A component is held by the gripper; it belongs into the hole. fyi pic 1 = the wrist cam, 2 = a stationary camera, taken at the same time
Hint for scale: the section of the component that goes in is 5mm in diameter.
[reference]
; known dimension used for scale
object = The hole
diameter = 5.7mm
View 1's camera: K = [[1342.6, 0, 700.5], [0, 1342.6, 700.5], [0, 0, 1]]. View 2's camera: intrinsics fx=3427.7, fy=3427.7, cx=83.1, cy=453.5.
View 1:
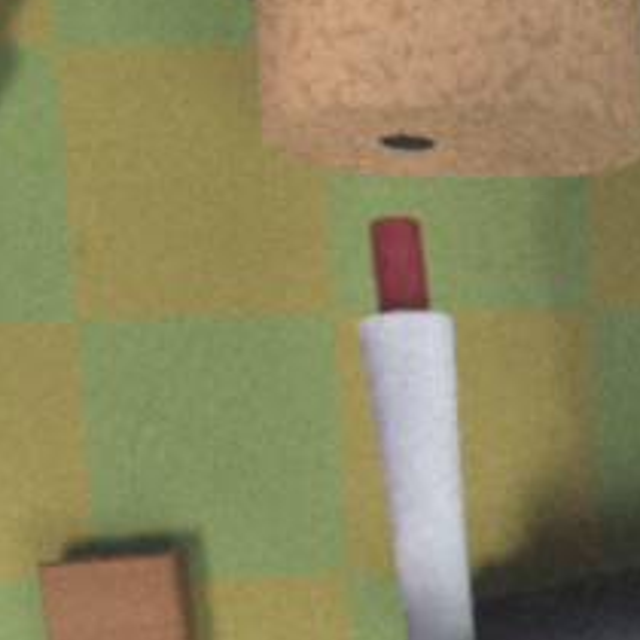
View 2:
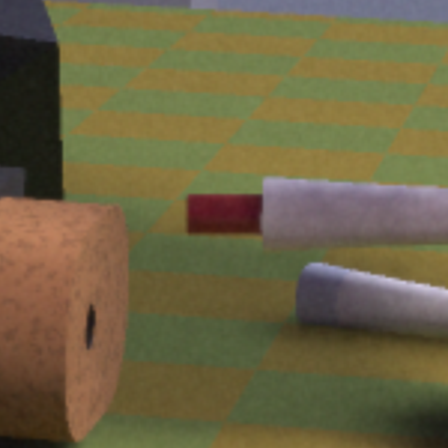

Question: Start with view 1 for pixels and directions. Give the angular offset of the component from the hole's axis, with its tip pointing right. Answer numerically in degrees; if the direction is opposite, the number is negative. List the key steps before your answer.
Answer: Tip at (394, 223)
30 mm back along its center line: (429, 535)
If it were straight, that would be at (403, 536)
The difference has a component of 26.0 px right
At about 10.35 px/mm, that's 26.0 / 10.35 = 2.5 mm
Its back end leans asin(2.5 / 30) = 5° that way, so its tip points left
Answer: -5

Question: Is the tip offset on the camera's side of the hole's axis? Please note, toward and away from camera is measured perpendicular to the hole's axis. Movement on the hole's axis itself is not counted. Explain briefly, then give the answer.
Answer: View 1: tip at (394, 223), hole at (408, 142)
View 2: tip at (187, 214), hole at (90, 326)
Let g be the gap along the axis, d the offset away from view 1's camera, and s the offset to the right in view 1
s ≈ -1.6 mm
In view 1 it looks 7.3 mm out along the axis: 0.97 g + 0.26 d = 7.3
In view 2 it looks -14.8 mm across the axis (down is positive): 1.0 d - 0.01 s = -14.8
Solving: g = 11.5 mm, d = -14.8 mm
Answer: Yes

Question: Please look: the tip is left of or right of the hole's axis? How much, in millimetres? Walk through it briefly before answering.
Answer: Tip at (394, 223), hole at (408, 142)
Gap along the axis ≈ 11.5 mm
Pushed straight in, it lands at (390, 98)
Its miss has a component of 16.0 px left
Scale that way ≈ 10.18 px/mm
Offset = 16.0 / 10.18 = 1.6 mm
Answer: Left, 1.6 mm

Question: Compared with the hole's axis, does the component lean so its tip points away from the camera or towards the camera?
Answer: Away
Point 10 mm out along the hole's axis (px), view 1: (410, 240)
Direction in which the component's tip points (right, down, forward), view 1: [-0.09, -0.99, -0.08]
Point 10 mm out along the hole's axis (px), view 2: (169, 332)
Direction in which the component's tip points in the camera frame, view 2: [-0.99, -0.02, 0.11]
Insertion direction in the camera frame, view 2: [-0.98, -0.08, 0.19]
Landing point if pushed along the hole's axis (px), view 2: (96, 207)
